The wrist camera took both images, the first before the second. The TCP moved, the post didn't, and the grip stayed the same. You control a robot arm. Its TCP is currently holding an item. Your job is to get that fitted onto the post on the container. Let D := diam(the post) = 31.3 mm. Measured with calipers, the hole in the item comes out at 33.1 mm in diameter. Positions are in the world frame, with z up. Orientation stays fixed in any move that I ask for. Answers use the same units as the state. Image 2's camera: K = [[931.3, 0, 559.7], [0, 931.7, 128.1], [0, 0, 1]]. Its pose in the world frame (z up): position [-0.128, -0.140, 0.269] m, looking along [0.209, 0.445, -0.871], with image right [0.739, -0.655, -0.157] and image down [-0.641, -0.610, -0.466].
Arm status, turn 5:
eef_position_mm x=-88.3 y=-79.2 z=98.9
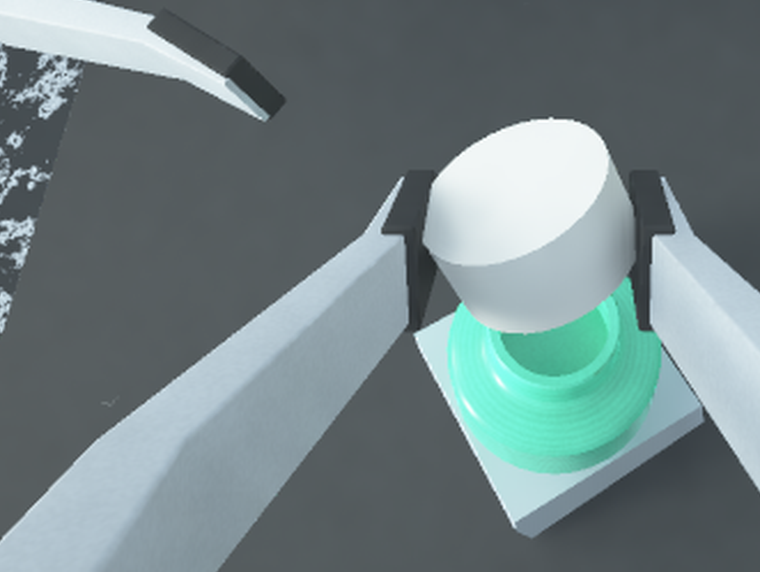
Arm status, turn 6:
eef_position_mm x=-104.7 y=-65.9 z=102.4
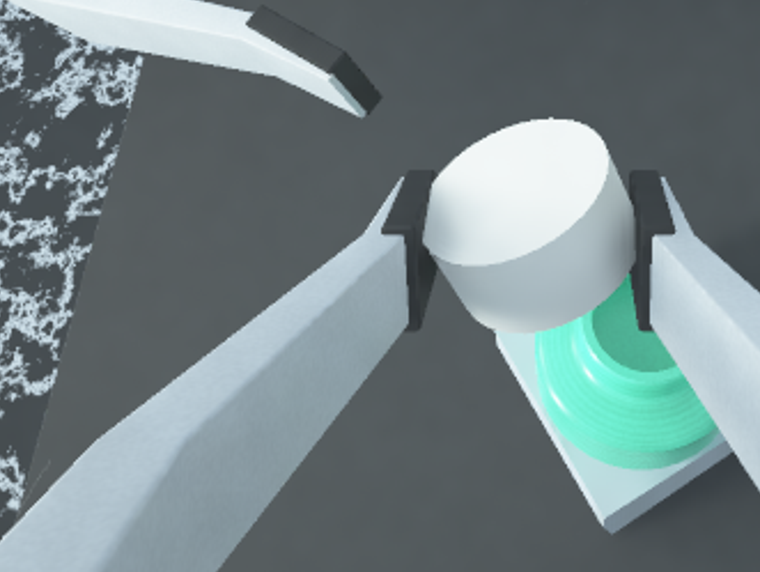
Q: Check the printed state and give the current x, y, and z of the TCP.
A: x=-104.7 y=-65.9 z=102.4
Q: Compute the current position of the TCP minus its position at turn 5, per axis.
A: x=-16.4 y=13.3 z=3.5
